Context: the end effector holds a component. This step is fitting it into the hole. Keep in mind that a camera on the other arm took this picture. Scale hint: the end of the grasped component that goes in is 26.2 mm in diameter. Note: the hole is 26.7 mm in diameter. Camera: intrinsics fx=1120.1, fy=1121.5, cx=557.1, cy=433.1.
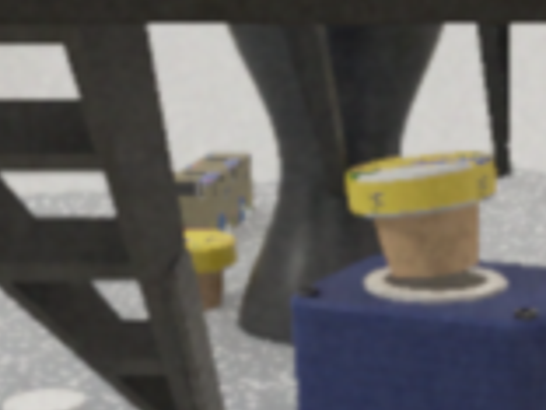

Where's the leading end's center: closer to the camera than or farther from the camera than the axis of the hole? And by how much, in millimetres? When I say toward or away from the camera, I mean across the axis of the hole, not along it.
Unclear from this view: somewhere between 8 mm closer and 9 mm farther. I'd look again from closer, or from another side.
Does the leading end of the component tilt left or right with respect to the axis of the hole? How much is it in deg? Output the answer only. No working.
9° right
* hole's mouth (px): (436, 279)
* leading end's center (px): (435, 266)
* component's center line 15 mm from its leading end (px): (426, 207)
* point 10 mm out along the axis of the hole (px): (435, 239)
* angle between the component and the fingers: 0°
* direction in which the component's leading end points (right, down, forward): [0.11, 0.93, 0.36]
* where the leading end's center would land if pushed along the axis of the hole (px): (435, 273)
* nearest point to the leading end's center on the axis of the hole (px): (435, 272)
